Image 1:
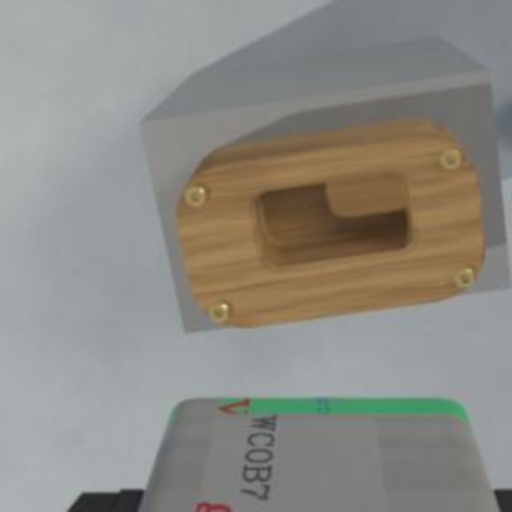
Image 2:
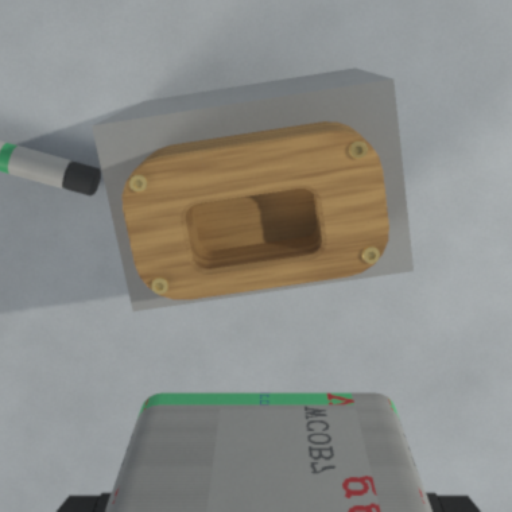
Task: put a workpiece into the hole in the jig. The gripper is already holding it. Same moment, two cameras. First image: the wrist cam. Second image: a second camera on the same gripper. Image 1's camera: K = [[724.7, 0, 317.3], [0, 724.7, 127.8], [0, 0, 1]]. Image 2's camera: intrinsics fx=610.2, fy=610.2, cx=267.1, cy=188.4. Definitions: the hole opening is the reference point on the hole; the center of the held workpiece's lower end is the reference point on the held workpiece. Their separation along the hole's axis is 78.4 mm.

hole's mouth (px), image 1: (334, 222)

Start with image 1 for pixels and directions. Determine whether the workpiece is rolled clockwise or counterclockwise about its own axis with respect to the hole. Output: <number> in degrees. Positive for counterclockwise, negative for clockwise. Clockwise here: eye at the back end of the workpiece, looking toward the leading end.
-9

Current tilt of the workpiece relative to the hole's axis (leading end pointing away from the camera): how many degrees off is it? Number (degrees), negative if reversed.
0
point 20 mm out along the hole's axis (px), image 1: (336, 261)
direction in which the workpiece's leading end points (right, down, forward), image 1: [0.00, -0.23, 0.97]
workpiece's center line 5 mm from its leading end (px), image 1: (318, 493)
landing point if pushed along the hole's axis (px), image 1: (319, 207)

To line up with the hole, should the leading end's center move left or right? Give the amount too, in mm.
right, 3 mm

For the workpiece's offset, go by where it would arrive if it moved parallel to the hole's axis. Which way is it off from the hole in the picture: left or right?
Left
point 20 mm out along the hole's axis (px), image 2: (252, 258)
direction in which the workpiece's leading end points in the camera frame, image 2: [0.00, -0.23, 0.97]
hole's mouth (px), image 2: (254, 230)
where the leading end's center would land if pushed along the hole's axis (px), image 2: (267, 243)

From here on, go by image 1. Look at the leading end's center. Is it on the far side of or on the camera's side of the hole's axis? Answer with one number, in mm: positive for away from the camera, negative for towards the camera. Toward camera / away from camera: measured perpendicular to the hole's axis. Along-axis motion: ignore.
-3

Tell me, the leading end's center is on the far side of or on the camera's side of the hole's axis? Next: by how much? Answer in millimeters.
camera's side, 3 mm
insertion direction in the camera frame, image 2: [0.00, -0.23, 0.97]
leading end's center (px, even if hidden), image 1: (318, 459)
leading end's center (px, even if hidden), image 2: (268, 445)
